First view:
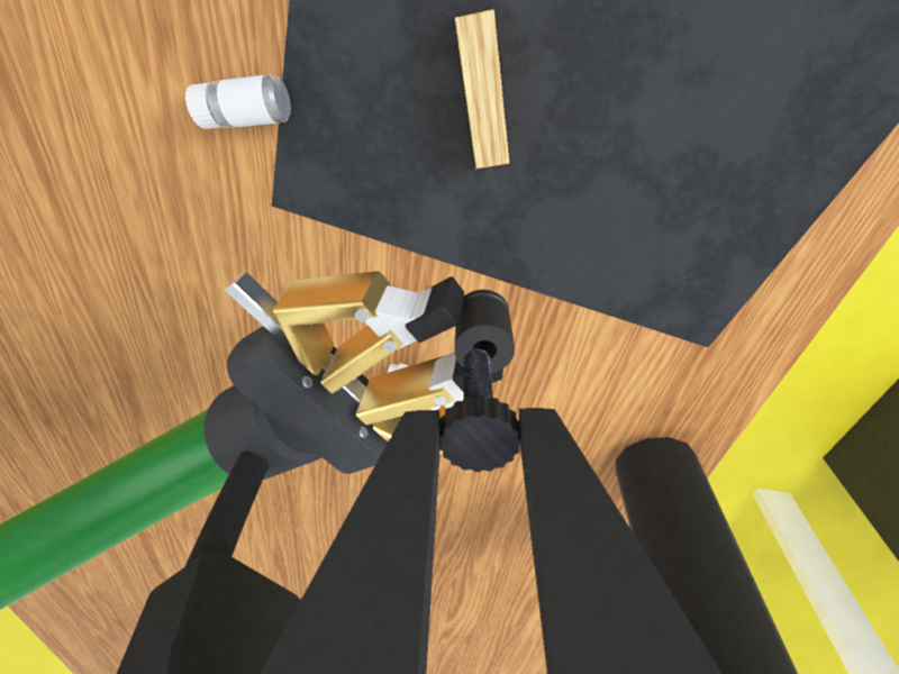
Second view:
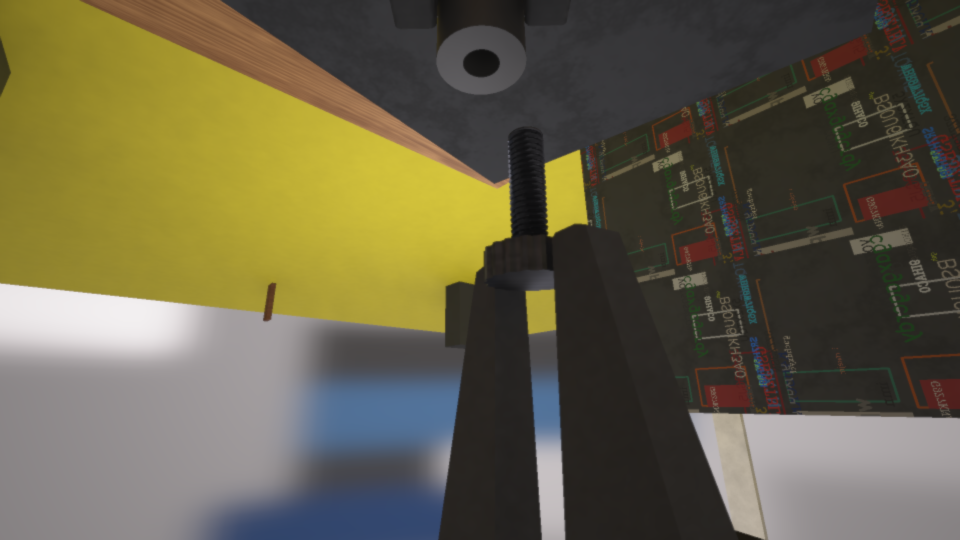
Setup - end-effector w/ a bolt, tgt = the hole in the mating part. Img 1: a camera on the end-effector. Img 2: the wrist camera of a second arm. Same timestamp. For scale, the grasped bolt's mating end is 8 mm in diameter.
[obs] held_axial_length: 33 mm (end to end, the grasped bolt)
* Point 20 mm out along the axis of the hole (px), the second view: [482, 141]
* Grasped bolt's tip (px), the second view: [525, 136]
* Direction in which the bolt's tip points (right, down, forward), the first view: [0.03, -0.57, 0.82]
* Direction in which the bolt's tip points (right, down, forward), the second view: [-0.01, -0.97, 0.25]

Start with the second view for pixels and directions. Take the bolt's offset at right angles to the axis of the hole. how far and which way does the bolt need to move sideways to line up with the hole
9 mm left

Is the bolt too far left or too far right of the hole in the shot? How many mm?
Right, 9 mm

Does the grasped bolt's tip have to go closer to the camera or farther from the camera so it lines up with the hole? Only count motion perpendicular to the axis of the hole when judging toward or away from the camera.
Closer
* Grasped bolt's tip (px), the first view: [476, 359]
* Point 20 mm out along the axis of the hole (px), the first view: [486, 390]

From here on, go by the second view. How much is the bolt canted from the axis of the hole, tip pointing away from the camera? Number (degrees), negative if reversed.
-0.3
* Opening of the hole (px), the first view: [484, 350]
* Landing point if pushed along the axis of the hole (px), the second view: [522, 71]
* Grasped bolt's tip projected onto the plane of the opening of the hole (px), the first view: [475, 327]
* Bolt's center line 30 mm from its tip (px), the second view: [531, 266]
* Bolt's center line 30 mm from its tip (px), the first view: [479, 435]
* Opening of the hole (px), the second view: [481, 63]

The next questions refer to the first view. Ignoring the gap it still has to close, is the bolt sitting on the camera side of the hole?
Yes

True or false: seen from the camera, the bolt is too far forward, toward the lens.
True

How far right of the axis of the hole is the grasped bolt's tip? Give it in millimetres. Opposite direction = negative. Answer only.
-3

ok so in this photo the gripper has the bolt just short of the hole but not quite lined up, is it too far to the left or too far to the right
too far to the left
